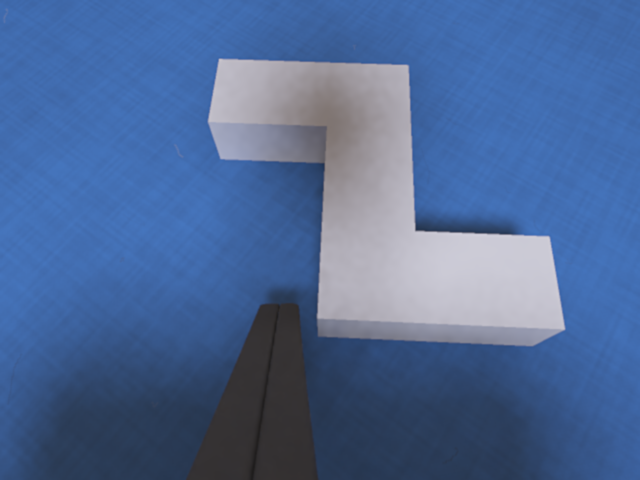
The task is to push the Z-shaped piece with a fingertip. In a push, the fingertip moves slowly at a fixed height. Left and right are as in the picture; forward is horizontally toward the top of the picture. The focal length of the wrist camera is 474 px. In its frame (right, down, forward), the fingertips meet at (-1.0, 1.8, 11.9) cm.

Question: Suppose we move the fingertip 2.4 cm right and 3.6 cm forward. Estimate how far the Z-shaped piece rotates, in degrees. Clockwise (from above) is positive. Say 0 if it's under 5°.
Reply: -21

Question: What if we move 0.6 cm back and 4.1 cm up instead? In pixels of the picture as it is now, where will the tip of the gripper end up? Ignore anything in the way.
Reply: (259, 278)

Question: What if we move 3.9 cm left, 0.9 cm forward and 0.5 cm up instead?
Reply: (123, 268)

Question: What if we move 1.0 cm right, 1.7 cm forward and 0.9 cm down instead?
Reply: (319, 261)

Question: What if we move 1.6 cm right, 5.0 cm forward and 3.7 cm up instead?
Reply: (344, 46)
